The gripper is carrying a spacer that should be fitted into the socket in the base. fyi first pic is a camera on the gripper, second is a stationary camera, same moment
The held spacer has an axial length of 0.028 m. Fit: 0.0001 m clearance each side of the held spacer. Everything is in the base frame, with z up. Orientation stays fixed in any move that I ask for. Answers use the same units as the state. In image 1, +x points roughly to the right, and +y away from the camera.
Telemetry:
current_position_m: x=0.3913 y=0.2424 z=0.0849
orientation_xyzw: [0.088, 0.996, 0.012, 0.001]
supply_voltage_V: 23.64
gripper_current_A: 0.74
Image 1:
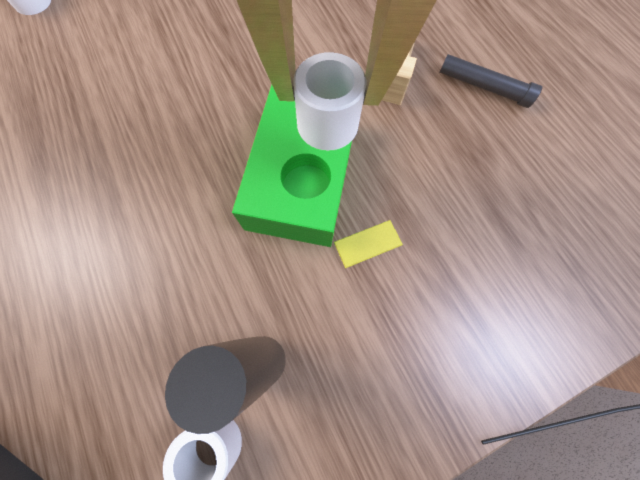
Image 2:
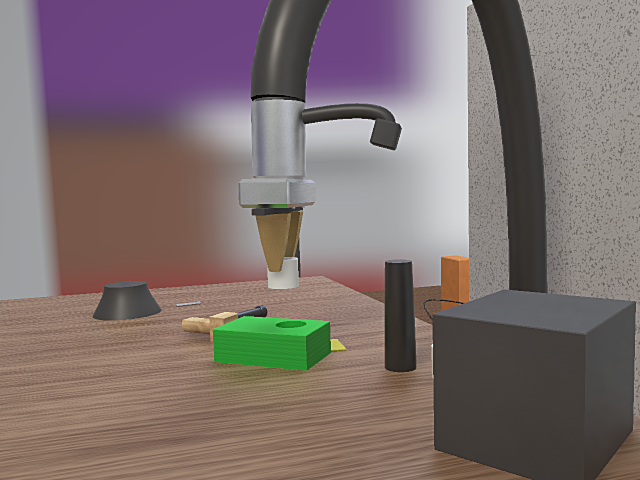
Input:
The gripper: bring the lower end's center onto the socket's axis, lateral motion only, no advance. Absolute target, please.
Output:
x=0.3782 y=0.2348 z=0.0849
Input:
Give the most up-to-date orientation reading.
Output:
[0.088, 0.996, 0.012, 0.001]
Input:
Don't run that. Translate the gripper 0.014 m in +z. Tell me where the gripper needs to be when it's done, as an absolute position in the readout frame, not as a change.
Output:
x=0.3913 y=0.2424 z=0.0989
